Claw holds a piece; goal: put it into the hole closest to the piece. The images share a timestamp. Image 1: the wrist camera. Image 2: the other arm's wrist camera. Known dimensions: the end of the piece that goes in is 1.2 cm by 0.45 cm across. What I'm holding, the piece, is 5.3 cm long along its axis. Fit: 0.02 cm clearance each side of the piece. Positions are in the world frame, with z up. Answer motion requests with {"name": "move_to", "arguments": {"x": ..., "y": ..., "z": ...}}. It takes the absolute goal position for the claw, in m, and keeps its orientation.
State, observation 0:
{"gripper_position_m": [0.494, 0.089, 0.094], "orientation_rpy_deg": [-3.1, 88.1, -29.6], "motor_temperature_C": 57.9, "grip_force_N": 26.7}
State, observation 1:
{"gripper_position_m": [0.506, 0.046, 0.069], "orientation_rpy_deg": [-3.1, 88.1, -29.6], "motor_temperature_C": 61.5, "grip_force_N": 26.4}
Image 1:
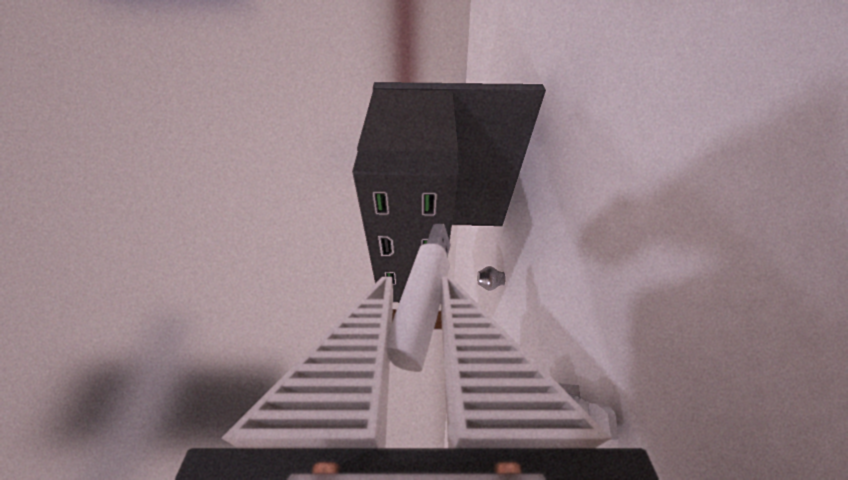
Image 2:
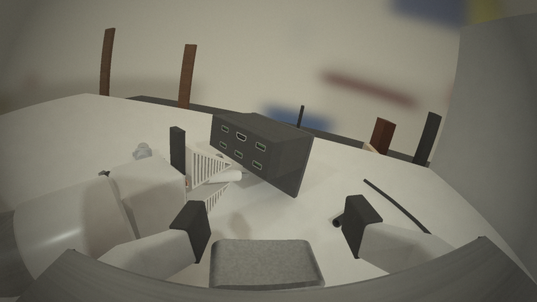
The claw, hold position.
{"name": "move_to", "arguments": {"x": 0.506, "y": 0.046, "z": 0.069}}
